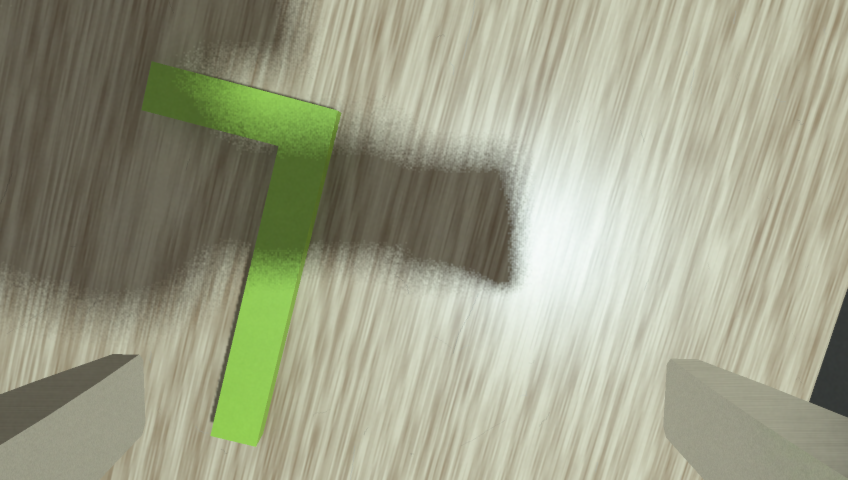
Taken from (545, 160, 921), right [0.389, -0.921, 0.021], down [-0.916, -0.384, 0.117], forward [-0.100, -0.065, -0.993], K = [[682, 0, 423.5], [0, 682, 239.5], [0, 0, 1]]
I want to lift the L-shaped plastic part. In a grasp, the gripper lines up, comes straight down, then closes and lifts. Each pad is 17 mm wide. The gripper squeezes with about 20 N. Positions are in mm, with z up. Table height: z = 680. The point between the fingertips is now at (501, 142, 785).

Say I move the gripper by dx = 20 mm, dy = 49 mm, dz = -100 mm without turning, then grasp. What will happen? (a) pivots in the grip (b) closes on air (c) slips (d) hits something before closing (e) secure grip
e

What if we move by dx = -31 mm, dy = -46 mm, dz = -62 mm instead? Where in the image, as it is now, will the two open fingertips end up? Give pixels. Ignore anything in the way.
(331, 470) and (681, 472)

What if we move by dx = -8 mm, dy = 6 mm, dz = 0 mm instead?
(105, 414) and (625, 418)

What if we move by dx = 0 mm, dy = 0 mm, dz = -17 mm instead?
(173, 366) and (637, 369)
